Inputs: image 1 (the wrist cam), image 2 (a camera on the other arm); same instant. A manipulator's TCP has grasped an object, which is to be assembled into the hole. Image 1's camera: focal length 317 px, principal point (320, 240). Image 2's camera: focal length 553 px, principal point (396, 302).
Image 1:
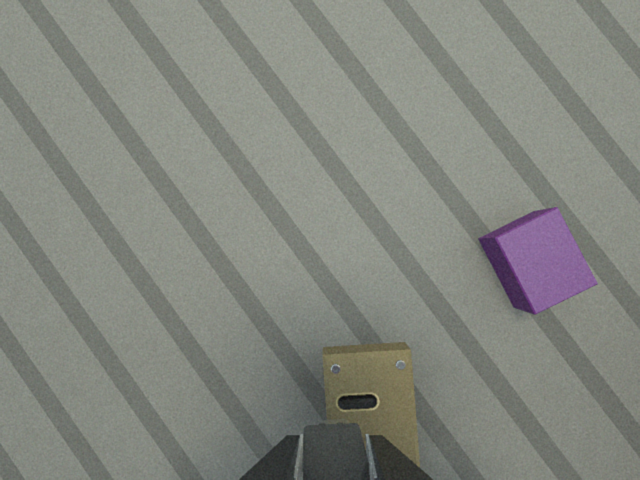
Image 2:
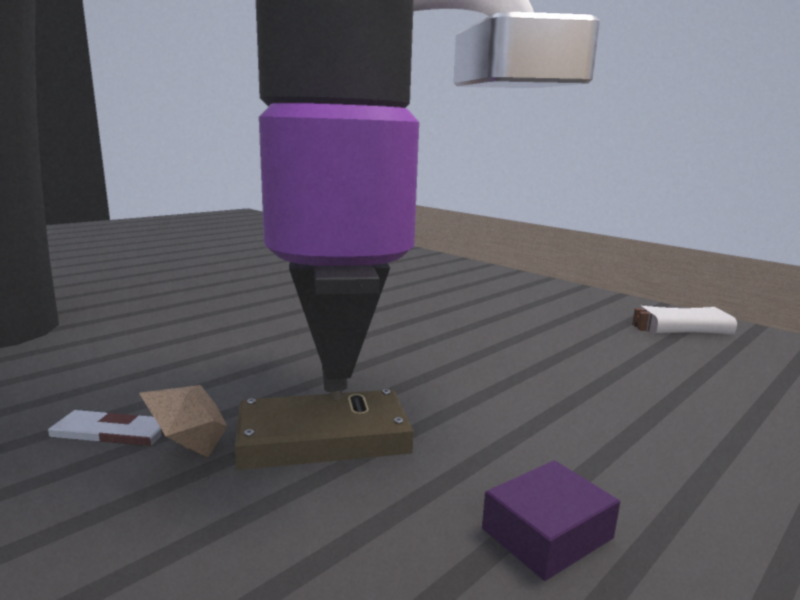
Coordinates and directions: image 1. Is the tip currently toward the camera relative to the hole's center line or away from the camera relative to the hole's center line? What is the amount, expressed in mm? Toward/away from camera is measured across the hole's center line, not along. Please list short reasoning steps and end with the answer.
Image 1: tip at (330, 425), hole at (357, 402)
Image 2: tip at (336, 391), hole at (358, 403)
Let g be the gap along the axis, d the offset away from image 1's camera, and s the offset to the right in image 1
s ≈ -12.4 mm
In image 1 it looks 7.2 mm out along the axis: 0.44 g + 0.89 d + 0.08 s = 7.2
In image 2 it looks 5.8 mm out along the axis: 0.88 g - 0.08 d - 0.46 s = 5.8
Solving: g = 0.9 mm, d = 8.8 mm
Answer: 8.8 mm away
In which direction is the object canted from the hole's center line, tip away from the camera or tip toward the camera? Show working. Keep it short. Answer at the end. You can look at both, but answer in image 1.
Tip at (330, 425)
20 mm back along its center line: (334, 460)
If it were straight, that would be at (330, 456)
The difference has a component of 5.1 px away from the camera
At about 2.77 px/mm, that's 5.1 / 2.77 = 1.8 mm
Its tail end leans asin(1.8 / 20) = 5° that way, so its tip points toward the camera
Answer: toward
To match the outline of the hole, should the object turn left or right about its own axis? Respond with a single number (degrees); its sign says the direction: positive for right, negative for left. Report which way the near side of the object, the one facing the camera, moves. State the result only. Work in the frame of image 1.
-3
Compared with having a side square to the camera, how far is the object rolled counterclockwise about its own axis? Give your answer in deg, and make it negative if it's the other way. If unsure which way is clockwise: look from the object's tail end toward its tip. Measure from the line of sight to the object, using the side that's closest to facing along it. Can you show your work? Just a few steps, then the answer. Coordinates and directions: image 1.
Across its tip, its midline runs from (311, 426) to (349, 424)
Square to the camera, that would run from (311, 428) to (349, 422)
So it's rolled about 5° clockwise
Answer: -5
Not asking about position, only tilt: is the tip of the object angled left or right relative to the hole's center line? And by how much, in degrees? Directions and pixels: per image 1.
4° left
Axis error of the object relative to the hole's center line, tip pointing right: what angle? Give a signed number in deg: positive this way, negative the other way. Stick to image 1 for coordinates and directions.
-4
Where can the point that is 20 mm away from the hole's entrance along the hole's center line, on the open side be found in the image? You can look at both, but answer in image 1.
(362, 428)
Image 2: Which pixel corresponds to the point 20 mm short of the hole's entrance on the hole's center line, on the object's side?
(358, 364)
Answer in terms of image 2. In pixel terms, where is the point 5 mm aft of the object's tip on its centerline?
(335, 382)
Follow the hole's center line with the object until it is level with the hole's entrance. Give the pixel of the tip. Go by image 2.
(336, 392)
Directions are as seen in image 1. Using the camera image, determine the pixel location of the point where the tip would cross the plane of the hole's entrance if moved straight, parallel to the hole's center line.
(330, 424)
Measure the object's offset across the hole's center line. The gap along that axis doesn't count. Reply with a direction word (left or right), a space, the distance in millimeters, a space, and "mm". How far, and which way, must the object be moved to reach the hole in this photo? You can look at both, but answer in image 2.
right 10.4 mm
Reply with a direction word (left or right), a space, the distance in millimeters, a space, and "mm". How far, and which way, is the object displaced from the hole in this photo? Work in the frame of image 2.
left 10.4 mm
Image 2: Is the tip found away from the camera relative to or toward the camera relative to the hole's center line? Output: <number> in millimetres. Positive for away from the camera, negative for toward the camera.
11.1
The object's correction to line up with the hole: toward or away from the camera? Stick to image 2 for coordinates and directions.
Toward
